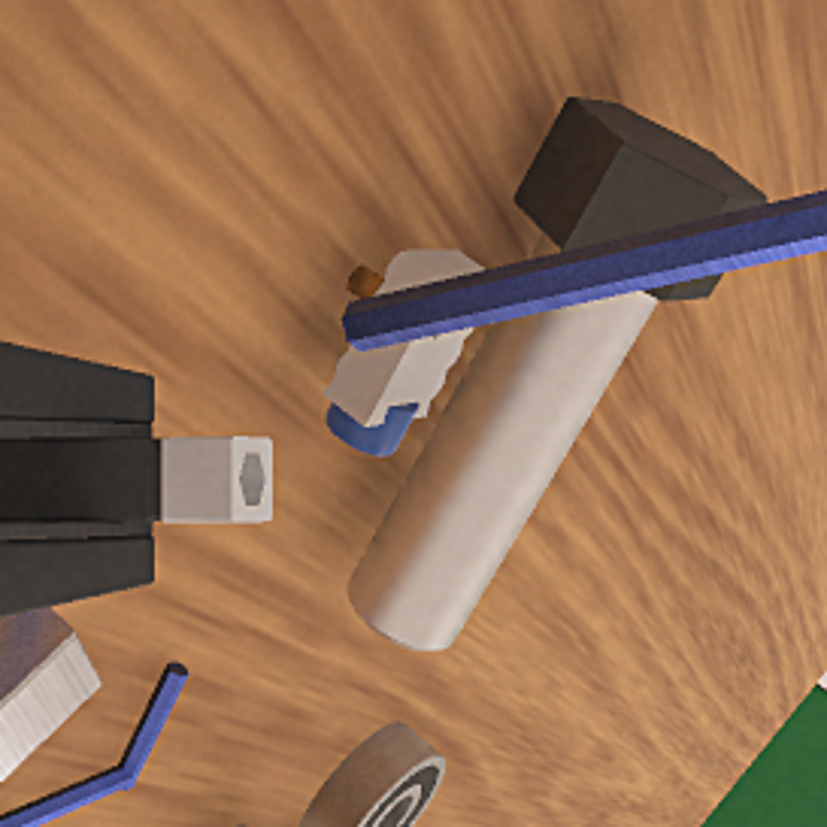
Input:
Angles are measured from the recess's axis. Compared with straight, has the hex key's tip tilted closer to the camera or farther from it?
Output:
Farther from the camera.
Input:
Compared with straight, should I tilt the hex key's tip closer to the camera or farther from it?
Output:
Closer to the camera.
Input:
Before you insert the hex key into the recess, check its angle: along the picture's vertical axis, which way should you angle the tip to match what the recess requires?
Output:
Up
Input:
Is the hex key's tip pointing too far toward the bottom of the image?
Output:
Yes
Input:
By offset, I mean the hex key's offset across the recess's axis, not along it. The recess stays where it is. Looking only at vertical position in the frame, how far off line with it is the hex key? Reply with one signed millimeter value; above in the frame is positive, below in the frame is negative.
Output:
+12.3 mm
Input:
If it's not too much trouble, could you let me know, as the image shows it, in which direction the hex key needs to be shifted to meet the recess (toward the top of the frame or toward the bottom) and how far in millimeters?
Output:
Toward the bottom of the frame, 12.3 mm
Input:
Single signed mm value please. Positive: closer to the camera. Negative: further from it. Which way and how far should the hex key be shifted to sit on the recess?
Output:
12.7
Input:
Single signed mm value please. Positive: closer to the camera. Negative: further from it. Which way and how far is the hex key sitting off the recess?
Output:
-12.7
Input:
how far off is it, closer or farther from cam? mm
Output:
farther, 12.7 mm
